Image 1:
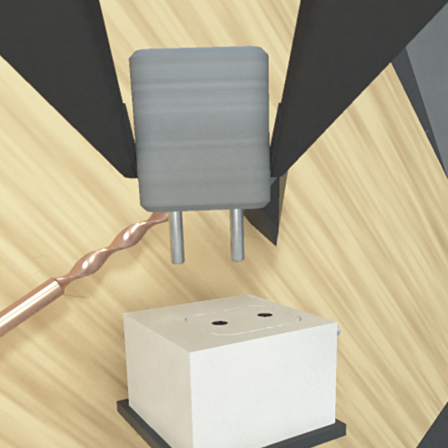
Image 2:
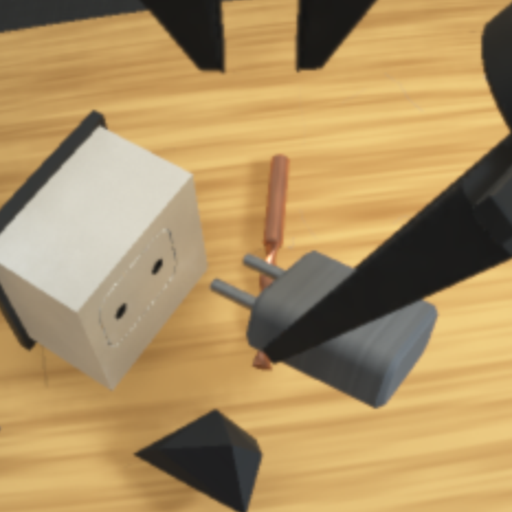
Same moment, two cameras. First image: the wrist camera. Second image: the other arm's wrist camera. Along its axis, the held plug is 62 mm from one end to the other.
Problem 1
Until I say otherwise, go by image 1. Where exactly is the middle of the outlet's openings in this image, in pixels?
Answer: (242, 318)
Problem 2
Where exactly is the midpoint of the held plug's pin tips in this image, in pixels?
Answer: (208, 262)
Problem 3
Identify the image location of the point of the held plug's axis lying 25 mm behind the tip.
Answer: (204, 182)
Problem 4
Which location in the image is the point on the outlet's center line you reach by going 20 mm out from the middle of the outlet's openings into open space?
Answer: (242, 263)
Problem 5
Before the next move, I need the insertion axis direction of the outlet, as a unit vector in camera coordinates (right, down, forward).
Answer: [0.02, 0.98, 0.21]
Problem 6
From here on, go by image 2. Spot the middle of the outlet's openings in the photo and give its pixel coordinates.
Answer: (139, 288)
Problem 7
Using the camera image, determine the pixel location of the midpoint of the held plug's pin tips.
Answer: (229, 271)
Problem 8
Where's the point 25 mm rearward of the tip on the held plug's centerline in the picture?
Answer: (301, 305)
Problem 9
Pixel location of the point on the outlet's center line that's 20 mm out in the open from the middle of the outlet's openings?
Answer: (191, 319)
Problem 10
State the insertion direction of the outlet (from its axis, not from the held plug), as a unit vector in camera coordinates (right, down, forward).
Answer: [-0.85, -0.45, 0.27]
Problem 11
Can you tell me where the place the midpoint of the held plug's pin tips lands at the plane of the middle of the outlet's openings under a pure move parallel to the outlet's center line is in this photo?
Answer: (169, 237)
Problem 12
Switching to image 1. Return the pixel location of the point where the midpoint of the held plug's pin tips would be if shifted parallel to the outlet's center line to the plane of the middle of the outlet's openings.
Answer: (210, 331)
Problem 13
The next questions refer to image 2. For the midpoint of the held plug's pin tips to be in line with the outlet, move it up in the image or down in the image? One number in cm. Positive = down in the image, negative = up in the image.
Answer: +1.85
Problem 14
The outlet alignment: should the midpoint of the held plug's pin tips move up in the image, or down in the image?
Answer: Down
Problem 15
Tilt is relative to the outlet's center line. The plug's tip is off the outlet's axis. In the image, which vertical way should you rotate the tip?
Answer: Up
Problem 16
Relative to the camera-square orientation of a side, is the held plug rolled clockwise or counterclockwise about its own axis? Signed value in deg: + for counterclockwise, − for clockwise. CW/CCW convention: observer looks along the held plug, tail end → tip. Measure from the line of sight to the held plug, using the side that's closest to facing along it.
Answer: +36
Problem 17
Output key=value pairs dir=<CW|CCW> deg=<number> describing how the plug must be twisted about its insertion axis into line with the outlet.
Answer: dir=CCW deg=28
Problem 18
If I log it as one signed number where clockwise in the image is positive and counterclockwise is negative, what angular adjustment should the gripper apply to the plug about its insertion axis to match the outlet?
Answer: -28°
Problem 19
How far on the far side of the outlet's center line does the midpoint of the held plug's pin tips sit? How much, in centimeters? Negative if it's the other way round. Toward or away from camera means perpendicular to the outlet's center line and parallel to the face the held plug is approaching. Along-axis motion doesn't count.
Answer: +0.03
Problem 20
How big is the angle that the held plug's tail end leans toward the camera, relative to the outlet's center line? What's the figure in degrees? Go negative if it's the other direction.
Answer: +1
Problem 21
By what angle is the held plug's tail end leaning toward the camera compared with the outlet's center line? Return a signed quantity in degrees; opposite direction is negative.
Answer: +1
